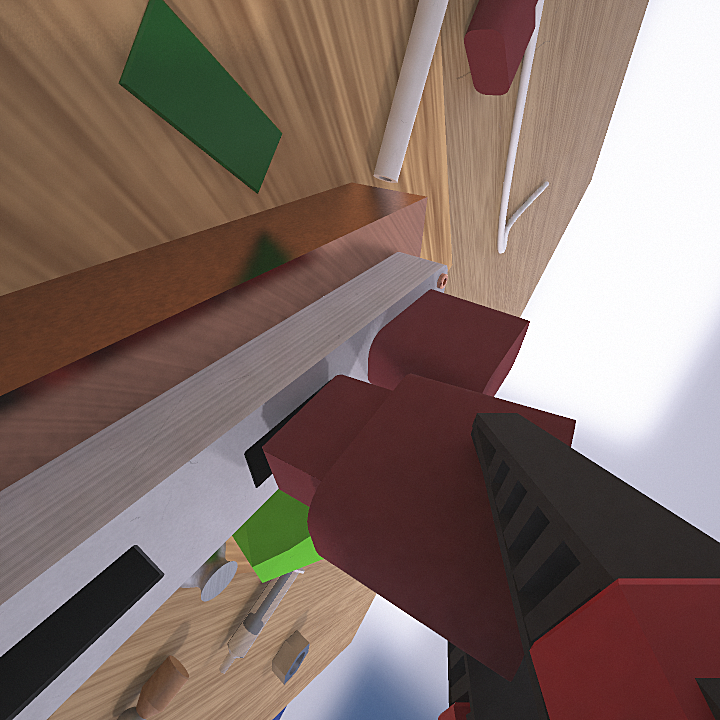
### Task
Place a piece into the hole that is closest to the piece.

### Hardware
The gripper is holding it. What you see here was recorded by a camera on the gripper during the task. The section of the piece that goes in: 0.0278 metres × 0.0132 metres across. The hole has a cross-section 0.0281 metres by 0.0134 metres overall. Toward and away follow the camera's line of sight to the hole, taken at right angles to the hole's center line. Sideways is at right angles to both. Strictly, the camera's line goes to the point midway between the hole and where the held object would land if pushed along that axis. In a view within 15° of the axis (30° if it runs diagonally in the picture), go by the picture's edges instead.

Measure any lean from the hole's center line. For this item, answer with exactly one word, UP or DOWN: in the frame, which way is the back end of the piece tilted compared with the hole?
UP
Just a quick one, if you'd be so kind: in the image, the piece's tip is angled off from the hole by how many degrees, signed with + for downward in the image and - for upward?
+7°
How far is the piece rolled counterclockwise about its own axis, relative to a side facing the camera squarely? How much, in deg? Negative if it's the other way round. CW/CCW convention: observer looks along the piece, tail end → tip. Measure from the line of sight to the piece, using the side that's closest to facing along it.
-34
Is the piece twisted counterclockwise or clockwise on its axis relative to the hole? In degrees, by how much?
0°
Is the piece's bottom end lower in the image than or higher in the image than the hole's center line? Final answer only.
Higher
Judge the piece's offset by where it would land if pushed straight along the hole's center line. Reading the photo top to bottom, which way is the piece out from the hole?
Toward the top
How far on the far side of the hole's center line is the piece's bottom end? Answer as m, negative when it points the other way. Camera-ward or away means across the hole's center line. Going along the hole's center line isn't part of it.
-0.0025
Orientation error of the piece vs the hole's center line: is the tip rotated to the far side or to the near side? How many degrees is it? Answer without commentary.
Far side, 5°
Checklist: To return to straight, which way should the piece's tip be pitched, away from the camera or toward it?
The tip should be pitched 5° toward the camera.
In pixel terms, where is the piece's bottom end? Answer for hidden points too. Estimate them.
(308, 426)
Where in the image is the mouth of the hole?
(296, 431)
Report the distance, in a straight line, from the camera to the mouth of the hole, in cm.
9.0 cm
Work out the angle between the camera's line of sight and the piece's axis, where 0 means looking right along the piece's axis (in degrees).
56°
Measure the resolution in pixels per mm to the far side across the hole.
2.0
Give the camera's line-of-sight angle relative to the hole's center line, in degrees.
60°
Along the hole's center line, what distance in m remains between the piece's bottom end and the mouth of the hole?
0.0036 m
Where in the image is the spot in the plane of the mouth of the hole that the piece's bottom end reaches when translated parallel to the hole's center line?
(297, 419)
